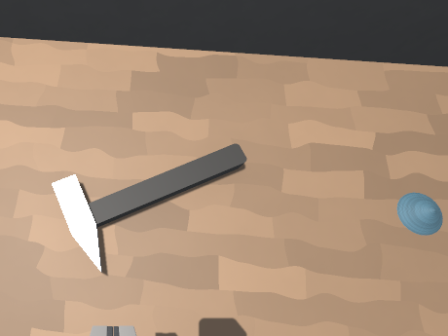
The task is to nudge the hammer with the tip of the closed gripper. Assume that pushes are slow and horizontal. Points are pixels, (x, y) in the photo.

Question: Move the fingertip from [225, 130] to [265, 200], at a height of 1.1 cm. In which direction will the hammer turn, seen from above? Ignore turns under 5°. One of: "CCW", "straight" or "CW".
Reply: CW
